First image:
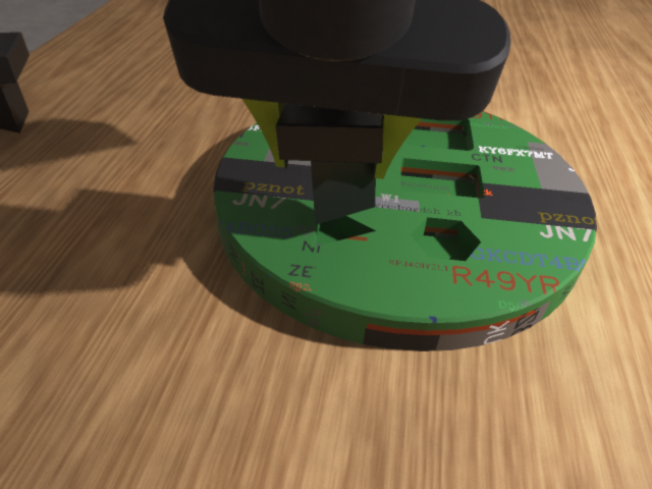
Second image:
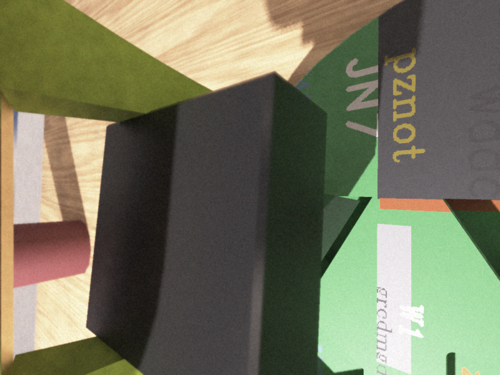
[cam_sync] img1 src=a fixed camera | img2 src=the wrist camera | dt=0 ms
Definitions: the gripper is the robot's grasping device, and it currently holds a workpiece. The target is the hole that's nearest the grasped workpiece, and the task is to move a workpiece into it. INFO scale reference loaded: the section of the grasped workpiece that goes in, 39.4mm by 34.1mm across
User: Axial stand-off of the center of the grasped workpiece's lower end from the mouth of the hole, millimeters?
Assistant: 15.4 mm
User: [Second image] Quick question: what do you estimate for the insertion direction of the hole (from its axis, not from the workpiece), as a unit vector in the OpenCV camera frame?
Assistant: [0.62, 0.02, 0.79]
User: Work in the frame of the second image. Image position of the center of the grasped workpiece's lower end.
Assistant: (308, 227)
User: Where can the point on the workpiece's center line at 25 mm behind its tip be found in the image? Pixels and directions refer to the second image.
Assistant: (274, 229)
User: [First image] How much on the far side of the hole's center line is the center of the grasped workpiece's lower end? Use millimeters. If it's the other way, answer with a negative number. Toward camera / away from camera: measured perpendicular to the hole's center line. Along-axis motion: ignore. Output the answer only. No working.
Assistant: 1.8
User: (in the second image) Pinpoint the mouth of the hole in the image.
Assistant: (320, 223)
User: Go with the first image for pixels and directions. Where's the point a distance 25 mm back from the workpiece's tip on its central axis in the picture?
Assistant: (336, 171)
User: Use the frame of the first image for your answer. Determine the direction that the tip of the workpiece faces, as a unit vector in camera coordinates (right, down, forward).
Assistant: [0.04, 0.75, 0.66]
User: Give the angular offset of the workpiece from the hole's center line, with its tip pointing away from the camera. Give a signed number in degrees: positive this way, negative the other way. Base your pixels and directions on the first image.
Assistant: -1
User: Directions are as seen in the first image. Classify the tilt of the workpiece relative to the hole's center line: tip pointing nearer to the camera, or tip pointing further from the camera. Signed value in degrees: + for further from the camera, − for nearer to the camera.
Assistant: -1
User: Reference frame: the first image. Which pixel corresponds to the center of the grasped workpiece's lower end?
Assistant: (337, 205)
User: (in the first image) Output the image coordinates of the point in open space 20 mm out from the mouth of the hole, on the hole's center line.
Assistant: (338, 201)
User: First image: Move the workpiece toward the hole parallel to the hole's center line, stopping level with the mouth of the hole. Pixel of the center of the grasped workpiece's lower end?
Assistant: (336, 224)
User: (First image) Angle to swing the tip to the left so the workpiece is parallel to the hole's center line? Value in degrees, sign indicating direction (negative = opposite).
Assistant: 4
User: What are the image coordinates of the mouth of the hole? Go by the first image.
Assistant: (336, 226)
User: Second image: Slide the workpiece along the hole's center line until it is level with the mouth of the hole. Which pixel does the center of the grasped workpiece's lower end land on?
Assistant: (324, 223)
